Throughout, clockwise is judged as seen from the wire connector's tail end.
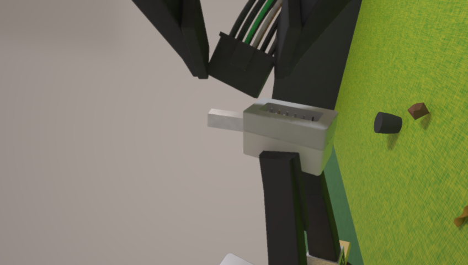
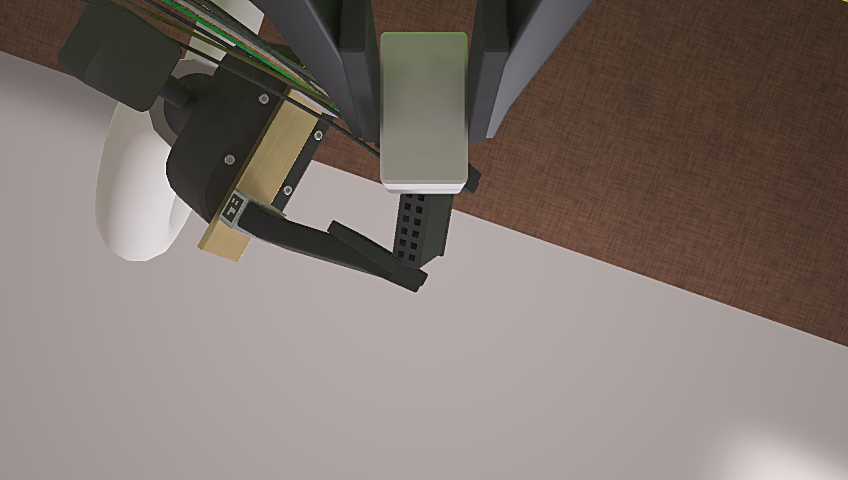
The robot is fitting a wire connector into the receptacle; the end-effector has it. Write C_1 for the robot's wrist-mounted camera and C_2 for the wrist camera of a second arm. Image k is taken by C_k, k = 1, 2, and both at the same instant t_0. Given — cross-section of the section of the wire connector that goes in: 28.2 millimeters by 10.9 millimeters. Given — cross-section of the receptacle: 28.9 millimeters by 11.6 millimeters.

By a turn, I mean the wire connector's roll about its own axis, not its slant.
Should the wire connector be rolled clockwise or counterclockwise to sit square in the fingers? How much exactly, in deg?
12.3 degrees counterclockwise
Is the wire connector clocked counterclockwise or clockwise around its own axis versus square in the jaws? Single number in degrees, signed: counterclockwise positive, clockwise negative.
-12.3
